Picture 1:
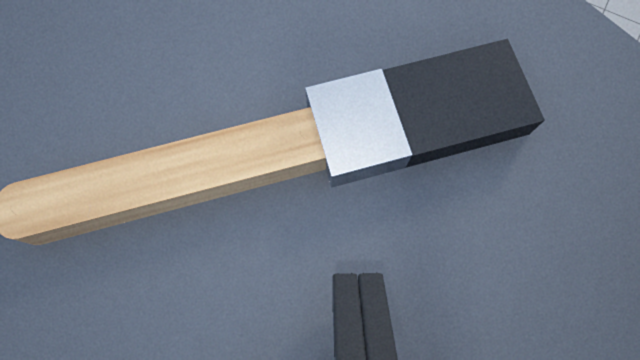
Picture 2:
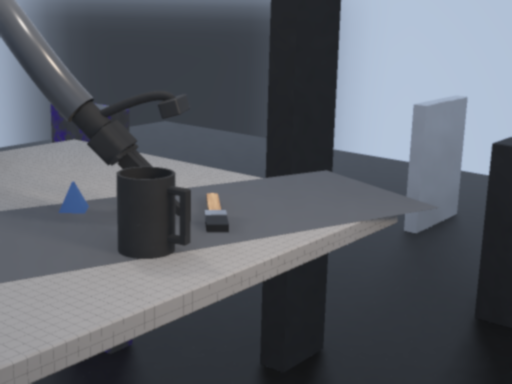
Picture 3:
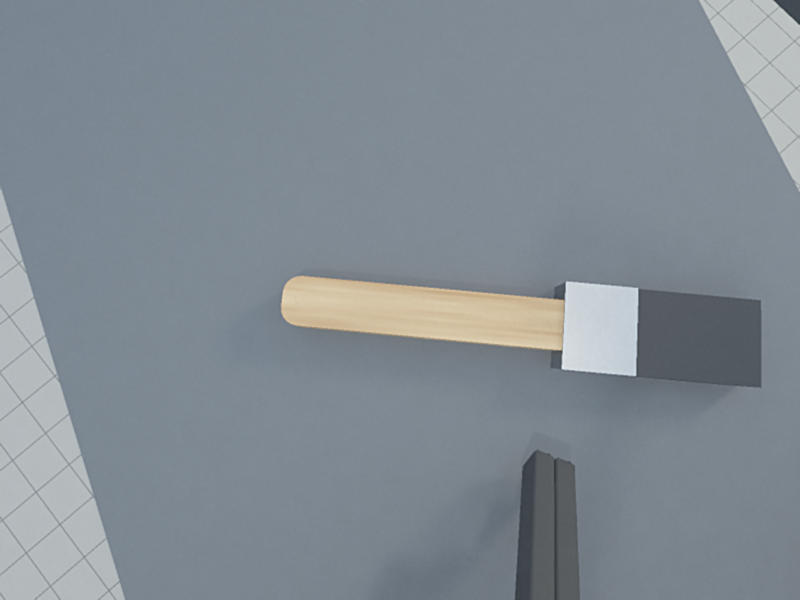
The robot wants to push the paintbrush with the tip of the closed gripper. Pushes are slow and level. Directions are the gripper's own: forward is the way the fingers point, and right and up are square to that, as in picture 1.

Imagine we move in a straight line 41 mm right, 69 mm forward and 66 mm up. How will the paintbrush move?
It slides, and turns counterclockwise by about 25° (seen from above).

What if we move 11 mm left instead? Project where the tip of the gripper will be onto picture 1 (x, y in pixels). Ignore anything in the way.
[319, 285]
